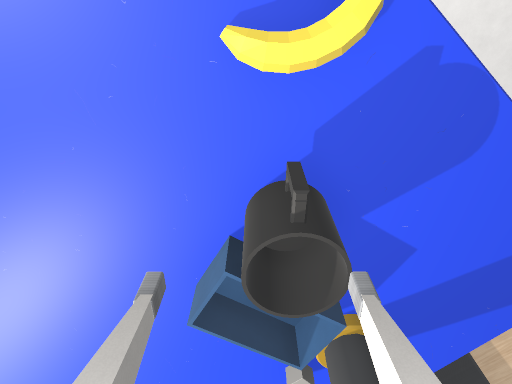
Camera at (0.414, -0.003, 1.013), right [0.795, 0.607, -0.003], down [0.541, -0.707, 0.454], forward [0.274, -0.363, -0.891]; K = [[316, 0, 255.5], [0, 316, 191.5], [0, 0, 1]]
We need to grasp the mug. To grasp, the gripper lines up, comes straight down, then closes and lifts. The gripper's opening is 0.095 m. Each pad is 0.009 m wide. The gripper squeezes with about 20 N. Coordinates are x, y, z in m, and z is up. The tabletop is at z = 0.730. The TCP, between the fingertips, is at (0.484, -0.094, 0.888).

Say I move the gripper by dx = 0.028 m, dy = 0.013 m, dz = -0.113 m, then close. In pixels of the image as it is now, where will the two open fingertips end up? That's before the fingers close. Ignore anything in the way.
(237, 192) and (349, 192)

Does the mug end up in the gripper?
Yes.

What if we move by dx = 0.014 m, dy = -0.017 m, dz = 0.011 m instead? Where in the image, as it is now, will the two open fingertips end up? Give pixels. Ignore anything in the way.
(167, 326) and (350, 327)

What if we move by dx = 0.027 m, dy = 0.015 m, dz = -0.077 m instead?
(233, 211) and (361, 211)

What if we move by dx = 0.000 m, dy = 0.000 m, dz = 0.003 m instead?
(163, 284) and (350, 284)

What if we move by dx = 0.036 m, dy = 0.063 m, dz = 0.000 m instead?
(298, 235) and (497, 235)

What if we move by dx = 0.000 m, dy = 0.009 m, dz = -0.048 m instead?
(191, 219) and (339, 219)

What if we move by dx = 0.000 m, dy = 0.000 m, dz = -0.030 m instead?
(178, 244) and (336, 245)

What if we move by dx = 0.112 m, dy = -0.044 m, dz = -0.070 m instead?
(274, 314) and (384, 314)

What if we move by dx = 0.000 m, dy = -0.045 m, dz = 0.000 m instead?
(125, 327) and (292, 328)
